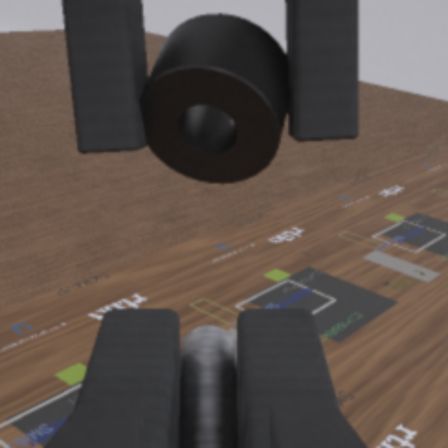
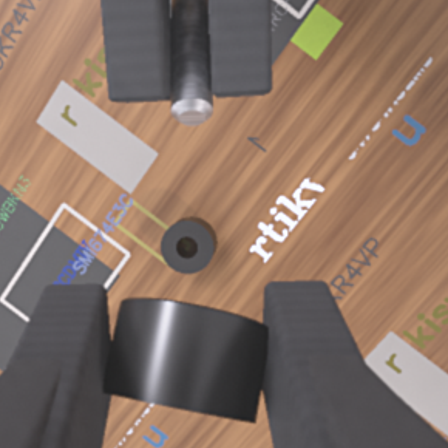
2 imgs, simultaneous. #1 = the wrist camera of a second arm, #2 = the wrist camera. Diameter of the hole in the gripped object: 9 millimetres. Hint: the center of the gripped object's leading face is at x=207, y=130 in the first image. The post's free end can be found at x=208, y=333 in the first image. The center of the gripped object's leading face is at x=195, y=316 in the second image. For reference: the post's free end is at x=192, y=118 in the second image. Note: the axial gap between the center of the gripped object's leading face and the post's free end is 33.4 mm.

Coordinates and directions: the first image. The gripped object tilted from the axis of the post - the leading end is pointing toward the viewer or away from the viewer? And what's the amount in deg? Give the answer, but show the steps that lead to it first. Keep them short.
Leading end at x=207, y=130
10 mm back along its center line: x=221, y=89
If it were straight, that would be at x=207, y=82
The difference has a component of 5.6 px away from the viewer
At about 4.94 px/mm, that's 5.6 / 4.94 = 1.1 mm
Its back end leans asin(1.1 / 10) = 6° that way, so its leading end points toward the viewer
=> 6 degrees toward

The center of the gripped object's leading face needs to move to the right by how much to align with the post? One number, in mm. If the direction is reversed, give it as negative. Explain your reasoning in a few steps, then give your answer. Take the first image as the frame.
Leading end at x=207, y=130, post at x=208, y=333
Gap along the axis ≈ 33.4 mm
Pushed straight on, it lands at x=206, y=330
Its miss has a component of 2.5 px to the left
Scale that way ≈ 7.94 px/mm
Offset = 2.5 / 7.94 = 0.3 mm
=> 0.3

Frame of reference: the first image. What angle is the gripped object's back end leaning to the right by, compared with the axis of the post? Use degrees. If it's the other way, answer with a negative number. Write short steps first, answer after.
Leading end at x=207, y=130
10 mm back along its center line: x=221, y=89
If it were straight, that would be at x=207, y=82
The difference has a component of 13.5 px to the right
At about 6.44 px/mm, that's 13.5 / 6.44 = 2.1 mm
Its back end leans asin(2.1 / 10) = 12° that way, so its leading end points to the left
=> 12
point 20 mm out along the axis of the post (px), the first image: x=209, y=207
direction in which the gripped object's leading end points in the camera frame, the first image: [-0.21, 0.80, -0.57]
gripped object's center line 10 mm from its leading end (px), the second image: x=182, y=386
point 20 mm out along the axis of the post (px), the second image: x=193, y=232
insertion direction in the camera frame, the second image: [0.00, -0.94, 0.33]
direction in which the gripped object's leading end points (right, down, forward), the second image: [0.19, -0.96, 0.19]
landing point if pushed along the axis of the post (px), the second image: x=193, y=114

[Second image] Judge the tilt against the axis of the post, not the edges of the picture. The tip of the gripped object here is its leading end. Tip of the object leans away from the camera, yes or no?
No
